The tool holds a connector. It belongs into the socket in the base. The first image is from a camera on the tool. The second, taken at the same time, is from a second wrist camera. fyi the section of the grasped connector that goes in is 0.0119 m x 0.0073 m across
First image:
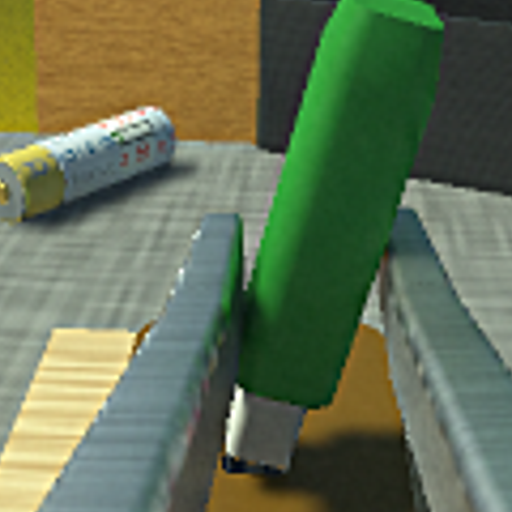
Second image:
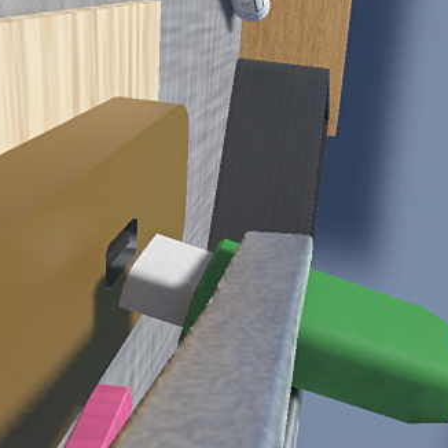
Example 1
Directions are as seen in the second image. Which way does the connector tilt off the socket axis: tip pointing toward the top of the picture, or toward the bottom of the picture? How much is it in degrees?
11.8° up
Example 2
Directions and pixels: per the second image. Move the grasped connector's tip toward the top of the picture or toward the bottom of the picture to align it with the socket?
up
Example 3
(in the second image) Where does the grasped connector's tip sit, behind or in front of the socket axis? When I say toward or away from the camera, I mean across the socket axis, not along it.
in front
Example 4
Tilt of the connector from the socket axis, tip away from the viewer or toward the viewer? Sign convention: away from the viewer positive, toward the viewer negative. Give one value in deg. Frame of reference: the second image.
-7.9
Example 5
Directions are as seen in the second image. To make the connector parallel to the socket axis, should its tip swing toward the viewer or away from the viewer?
away
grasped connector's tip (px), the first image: (258, 436)
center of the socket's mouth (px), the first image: (255, 446)
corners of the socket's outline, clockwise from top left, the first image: (226, 418), (288, 420), (287, 475), (221, 473)
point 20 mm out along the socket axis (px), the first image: (258, 297)
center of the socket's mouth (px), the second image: (122, 251)
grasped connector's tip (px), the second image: (137, 267)
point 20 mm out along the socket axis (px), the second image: (247, 265)
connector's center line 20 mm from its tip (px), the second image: (261, 309)
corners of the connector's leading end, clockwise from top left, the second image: (157, 230), (145, 268), (116, 309), (129, 267)
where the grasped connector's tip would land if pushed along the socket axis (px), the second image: (112, 265)
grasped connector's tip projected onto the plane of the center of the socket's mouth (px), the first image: (257, 464)
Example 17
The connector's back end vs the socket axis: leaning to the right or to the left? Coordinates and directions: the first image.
right
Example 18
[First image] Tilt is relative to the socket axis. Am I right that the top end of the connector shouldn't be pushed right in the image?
Yes
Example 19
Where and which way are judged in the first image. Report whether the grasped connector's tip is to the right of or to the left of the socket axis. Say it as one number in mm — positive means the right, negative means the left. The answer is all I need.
0.2
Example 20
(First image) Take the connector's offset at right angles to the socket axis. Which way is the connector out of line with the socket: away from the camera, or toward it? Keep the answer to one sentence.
It is out of line toward the camera.
